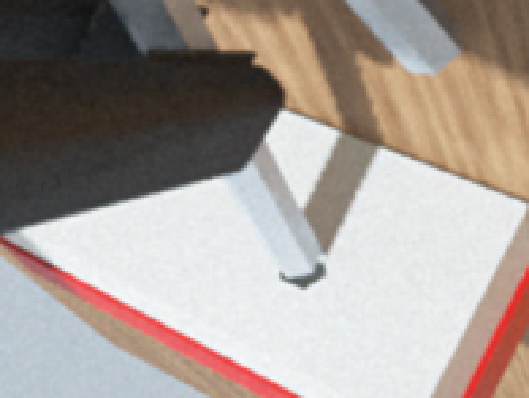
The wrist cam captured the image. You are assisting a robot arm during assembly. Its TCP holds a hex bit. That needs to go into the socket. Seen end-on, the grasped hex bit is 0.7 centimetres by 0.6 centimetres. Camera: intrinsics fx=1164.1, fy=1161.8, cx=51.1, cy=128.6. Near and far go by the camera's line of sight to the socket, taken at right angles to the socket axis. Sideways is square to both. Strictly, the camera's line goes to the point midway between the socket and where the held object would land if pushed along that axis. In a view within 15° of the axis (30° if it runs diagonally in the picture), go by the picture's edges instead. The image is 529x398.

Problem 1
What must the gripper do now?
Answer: Twist the hex bit 21.4° counterclockwise, as seen from its back end. Shift the hex bit 0.06 cm toward the camera. Then push it straight in.
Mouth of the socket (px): [302, 265]
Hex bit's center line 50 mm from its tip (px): [201, 87]
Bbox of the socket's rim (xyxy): [279, 241, 326, 289]
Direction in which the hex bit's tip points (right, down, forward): [0.37, 0.44, 0.82]
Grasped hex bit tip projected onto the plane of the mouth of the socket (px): [300, 262]
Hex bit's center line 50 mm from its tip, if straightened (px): [201, 89]
